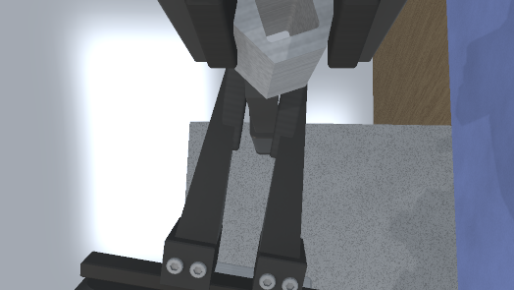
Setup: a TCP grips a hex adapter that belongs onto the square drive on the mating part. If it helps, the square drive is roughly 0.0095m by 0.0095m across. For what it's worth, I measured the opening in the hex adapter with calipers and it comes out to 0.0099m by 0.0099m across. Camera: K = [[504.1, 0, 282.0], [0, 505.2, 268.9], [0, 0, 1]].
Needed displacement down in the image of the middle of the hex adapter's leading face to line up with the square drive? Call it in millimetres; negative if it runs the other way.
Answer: 0

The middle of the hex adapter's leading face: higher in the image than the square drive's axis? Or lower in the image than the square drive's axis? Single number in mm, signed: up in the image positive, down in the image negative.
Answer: 0

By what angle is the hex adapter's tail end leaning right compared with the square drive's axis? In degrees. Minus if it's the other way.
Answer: +4

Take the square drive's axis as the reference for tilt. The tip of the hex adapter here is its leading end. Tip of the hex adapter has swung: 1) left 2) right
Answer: 1

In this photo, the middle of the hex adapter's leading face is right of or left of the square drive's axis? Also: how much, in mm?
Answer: 4 mm right

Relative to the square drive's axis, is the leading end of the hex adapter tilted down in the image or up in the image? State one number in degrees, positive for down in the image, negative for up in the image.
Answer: 0

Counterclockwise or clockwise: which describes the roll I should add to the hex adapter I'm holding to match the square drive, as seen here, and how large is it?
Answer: Clockwise, 18°.

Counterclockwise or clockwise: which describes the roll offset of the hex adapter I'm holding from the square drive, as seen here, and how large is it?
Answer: Counterclockwise, 18°.
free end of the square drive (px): (261, 80)
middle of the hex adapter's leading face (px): (274, 57)
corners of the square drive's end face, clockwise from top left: (244, 62), (278, 62), (278, 97), (245, 97)
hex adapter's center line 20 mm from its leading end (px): (281, 27)
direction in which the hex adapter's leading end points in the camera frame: [-0.08, -0.12, 0.99]

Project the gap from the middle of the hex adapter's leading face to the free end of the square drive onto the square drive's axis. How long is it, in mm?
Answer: Can't tell exactly from nearly end-on: about 21 to 37 mm. A side view would settle it.
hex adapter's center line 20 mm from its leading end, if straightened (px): (274, 27)
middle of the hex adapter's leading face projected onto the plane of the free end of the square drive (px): (274, 81)
